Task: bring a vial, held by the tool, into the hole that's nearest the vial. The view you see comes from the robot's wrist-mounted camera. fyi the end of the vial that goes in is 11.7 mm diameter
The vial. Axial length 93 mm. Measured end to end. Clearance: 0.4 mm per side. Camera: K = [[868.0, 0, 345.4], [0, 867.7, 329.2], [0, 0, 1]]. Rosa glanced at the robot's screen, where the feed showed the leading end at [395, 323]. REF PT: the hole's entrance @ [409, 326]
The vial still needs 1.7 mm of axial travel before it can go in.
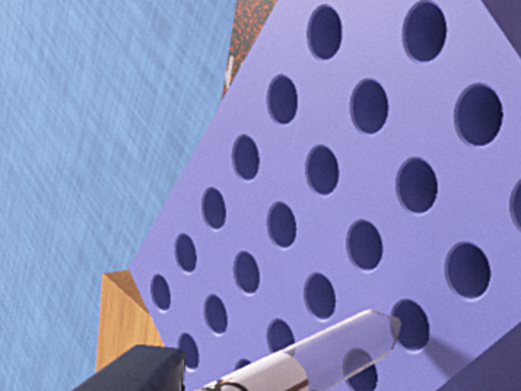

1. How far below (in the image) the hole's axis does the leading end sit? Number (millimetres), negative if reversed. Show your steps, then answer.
Leading end at [395, 323], hole at [409, 326]
Gap along the axis ≈ 1.7 mm
Pushed straight in, it lands at [400, 321]
Its miss has a component of 6.6 px toward the top of the picture
Scale that way ≈ 4.11 px/mm
Offset = 6.6 / 4.11 = 1.6 mm
Answer: -1.6
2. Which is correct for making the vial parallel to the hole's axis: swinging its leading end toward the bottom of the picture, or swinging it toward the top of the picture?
down
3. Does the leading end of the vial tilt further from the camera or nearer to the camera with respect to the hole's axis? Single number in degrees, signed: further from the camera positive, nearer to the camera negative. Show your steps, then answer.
If it were straight, the vial would be seen about 47° from end-on
It's seen about 33° from end-on
Its back end leans 47 - 33 = 14° nearer to the camera, so its leading end points further from the camera
Answer: 14
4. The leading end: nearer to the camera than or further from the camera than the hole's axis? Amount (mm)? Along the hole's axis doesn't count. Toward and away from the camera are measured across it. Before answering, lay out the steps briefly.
Leading end at [395, 323], hole at [409, 326]
Gap along the axis ≈ 1.7 mm
Pushed straight in, it lands at [400, 321]
Its miss has a component of 7.1 px further from the camera
Scale that way ≈ 2.86 px/mm
Offset = 7.1 / 2.86 = 2.5 mm
Answer: further, 2.5 mm
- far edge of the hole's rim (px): [392, 330]
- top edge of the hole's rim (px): [403, 301]
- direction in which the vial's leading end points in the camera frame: [0.53, -0.26, 0.81]
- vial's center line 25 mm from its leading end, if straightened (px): [316, 342]
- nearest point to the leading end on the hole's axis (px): [404, 327]
